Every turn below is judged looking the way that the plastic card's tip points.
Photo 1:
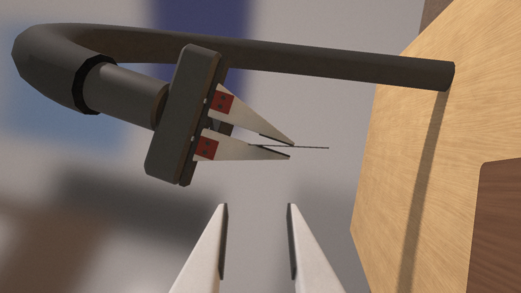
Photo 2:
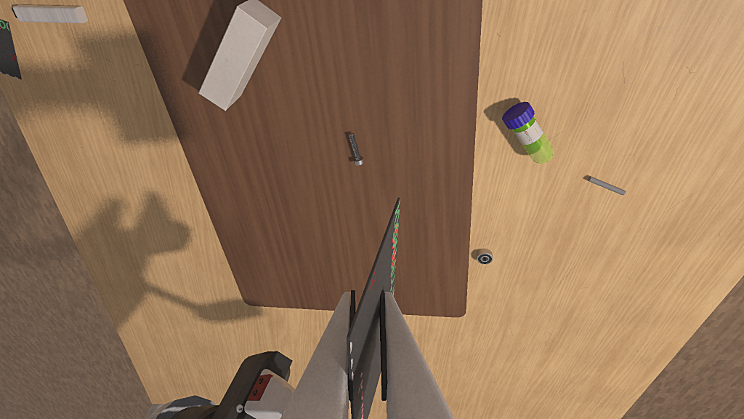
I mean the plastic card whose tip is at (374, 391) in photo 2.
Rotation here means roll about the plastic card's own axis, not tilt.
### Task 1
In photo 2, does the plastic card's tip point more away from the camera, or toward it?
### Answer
away
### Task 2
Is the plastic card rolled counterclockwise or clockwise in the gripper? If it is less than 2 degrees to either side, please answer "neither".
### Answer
clockwise
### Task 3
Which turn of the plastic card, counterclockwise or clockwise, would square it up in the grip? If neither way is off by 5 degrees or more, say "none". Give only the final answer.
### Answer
counterclockwise
